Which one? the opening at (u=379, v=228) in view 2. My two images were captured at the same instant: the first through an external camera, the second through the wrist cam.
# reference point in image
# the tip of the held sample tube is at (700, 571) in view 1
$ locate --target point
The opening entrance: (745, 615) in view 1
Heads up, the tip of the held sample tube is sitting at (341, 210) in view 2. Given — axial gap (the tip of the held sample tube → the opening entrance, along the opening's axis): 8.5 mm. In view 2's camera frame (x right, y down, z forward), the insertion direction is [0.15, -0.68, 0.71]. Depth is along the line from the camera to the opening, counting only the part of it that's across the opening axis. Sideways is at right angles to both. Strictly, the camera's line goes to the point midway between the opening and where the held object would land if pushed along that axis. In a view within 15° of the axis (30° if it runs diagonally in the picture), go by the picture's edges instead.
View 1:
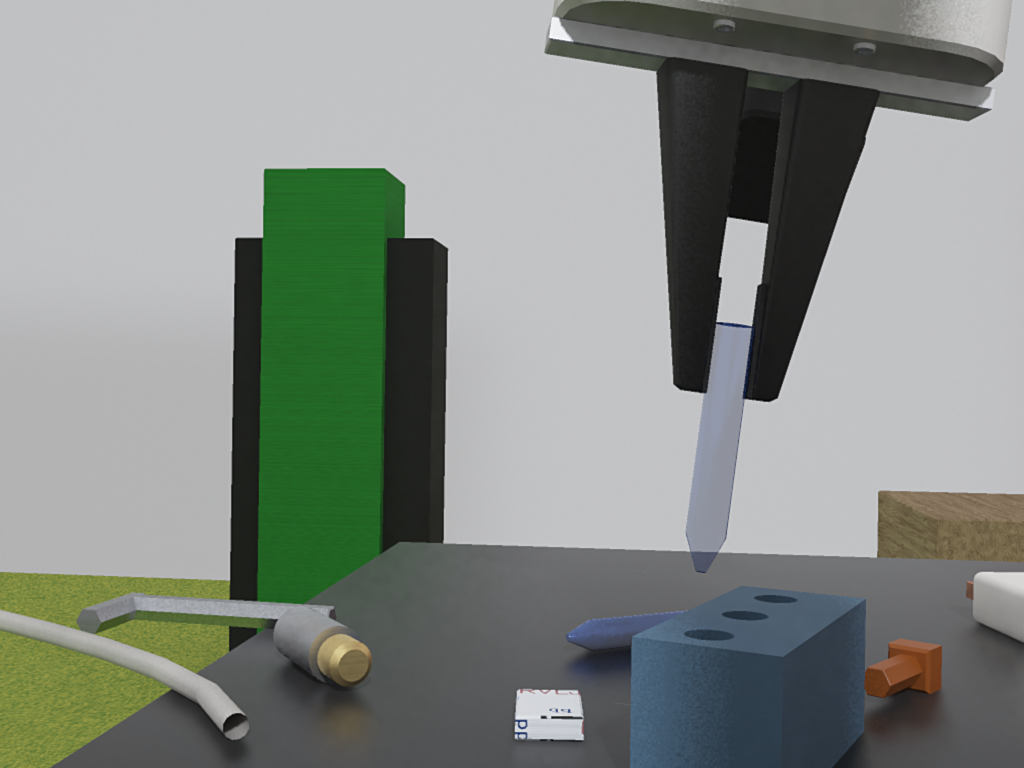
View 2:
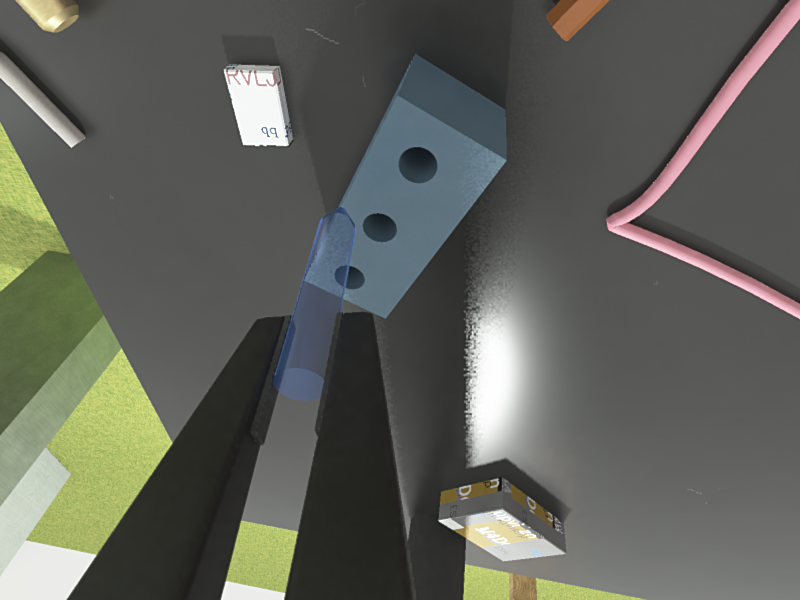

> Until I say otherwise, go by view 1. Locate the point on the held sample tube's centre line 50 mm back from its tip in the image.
(727, 374)
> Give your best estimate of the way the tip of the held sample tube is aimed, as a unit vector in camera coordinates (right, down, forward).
[-0.14, 0.99, -0.02]
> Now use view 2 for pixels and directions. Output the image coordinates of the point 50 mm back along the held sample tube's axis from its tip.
(311, 336)
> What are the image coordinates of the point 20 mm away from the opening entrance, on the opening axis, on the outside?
(367, 268)
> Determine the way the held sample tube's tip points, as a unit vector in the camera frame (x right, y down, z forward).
[0.03, -0.67, 0.74]
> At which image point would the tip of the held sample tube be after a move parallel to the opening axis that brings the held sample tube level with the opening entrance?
(348, 195)
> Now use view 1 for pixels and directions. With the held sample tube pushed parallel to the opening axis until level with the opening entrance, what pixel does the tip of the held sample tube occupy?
(700, 605)
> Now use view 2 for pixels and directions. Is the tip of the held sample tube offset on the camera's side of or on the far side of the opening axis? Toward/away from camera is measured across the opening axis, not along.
Camera's side
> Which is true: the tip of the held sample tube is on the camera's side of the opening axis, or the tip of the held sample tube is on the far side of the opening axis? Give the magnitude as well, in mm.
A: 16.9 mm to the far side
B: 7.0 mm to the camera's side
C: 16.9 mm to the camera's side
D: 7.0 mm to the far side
B
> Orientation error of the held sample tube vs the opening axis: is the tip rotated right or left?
Left
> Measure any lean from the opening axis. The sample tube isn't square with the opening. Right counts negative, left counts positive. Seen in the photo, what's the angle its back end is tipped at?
-6°
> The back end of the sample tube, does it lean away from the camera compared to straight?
No
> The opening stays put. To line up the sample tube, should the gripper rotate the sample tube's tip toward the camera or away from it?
Rotate the tip 4° toward the camera.
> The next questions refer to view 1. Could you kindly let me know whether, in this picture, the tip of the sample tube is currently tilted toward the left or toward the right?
The tip is tilted toward the left.
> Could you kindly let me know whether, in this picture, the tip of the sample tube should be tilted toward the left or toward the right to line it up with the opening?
The tip should be tilted toward the right.
